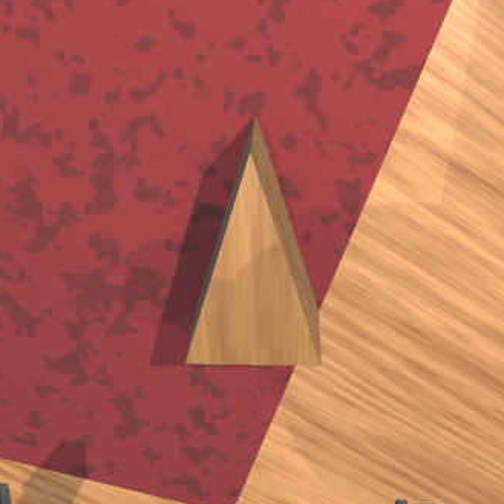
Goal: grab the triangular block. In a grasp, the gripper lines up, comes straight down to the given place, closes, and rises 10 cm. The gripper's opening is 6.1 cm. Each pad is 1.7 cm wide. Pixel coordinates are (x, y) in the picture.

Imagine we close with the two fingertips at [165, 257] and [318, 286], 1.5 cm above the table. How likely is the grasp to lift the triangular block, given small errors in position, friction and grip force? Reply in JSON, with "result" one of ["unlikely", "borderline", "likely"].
{"result": "likely"}
